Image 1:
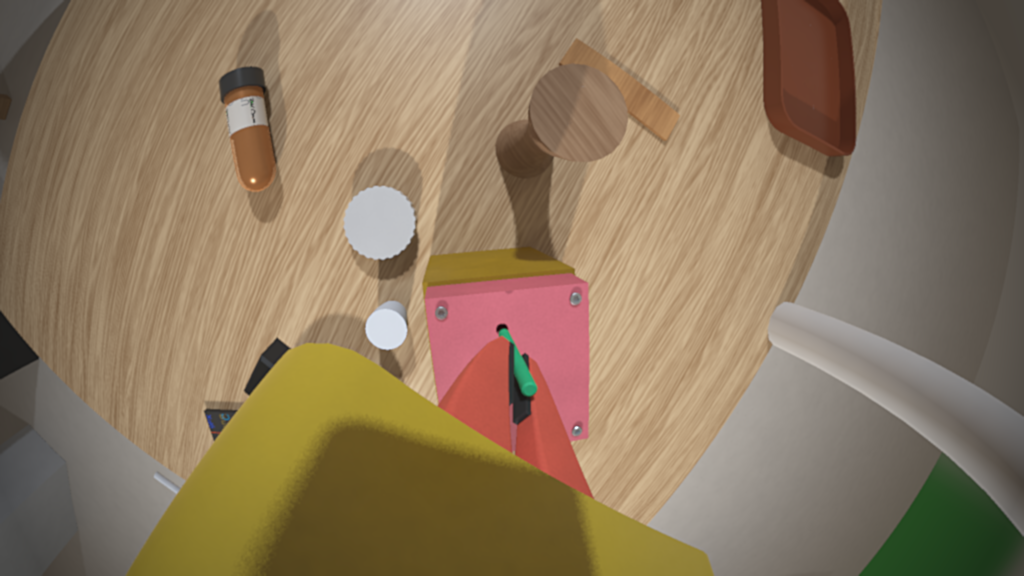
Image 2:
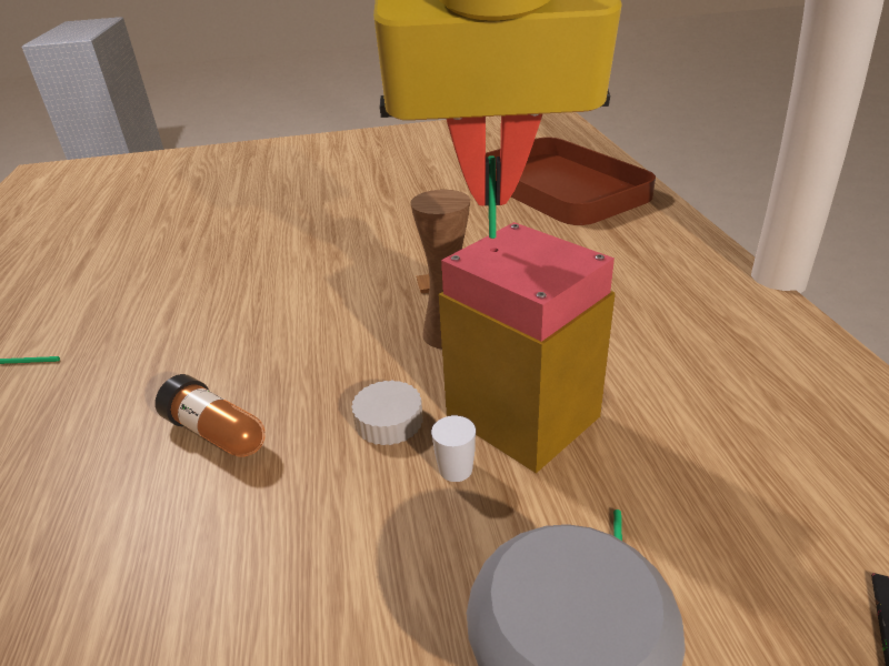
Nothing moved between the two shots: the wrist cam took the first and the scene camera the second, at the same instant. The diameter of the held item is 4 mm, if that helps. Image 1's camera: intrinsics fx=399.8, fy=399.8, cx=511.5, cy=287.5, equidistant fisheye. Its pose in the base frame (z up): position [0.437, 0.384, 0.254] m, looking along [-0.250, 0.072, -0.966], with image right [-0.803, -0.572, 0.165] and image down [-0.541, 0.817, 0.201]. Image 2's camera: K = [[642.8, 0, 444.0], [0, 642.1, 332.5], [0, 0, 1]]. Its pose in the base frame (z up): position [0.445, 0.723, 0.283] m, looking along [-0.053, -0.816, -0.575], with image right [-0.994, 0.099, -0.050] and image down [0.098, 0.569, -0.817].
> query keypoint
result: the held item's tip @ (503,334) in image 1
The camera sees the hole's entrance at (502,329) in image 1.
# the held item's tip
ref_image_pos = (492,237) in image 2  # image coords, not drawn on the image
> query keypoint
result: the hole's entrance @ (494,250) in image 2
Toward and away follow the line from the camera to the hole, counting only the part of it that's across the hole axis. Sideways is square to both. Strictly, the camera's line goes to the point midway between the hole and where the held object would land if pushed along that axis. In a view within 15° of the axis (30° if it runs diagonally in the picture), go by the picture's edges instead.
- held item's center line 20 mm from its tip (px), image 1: (513,354)
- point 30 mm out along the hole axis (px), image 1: (516,359)
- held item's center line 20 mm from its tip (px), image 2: (492,203)
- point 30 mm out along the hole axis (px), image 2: (493,199)
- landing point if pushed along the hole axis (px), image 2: (492,249)
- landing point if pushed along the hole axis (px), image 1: (500,327)
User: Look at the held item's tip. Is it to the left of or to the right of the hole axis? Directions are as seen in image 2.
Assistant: left
